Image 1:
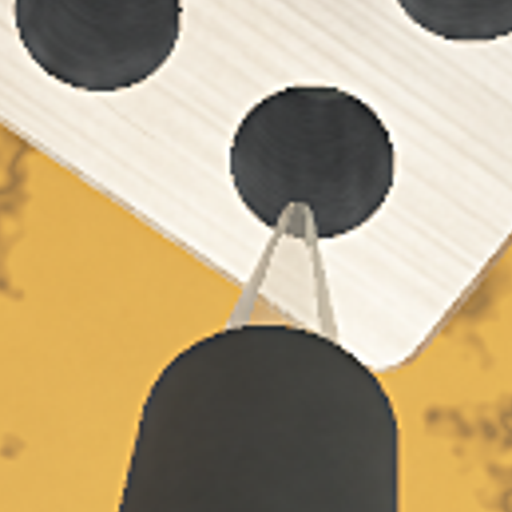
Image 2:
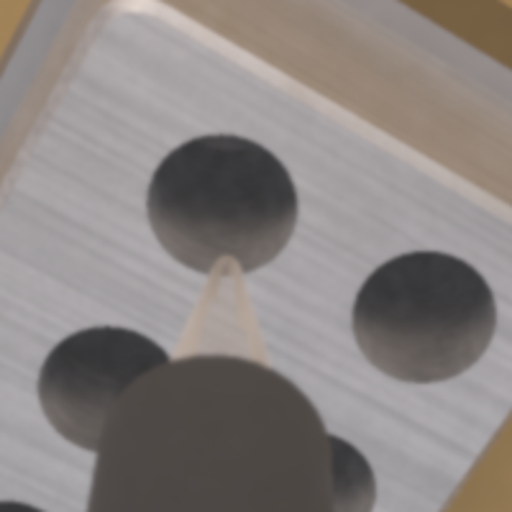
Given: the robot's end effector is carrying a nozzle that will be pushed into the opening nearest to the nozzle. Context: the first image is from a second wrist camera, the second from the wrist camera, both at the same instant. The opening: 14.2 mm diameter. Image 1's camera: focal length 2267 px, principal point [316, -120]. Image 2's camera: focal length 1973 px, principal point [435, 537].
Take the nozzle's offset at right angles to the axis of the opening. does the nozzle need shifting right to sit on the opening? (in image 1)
yes
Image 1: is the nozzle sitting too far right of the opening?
no
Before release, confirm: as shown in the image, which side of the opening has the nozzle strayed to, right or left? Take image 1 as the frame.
Left
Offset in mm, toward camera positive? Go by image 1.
0.7 mm
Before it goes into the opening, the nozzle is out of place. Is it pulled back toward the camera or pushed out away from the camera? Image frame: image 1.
Pulled back
